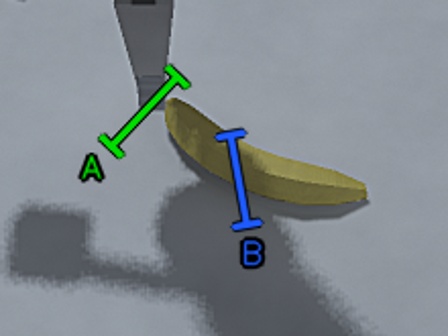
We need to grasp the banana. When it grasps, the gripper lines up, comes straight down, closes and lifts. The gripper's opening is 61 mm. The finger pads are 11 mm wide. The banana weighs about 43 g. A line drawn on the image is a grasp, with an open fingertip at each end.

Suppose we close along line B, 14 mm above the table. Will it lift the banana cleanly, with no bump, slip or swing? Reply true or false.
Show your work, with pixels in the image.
Open fingertips: (230, 135) and (246, 224)
Way in: a finger hits the banana at (218, 126).
Answer: false
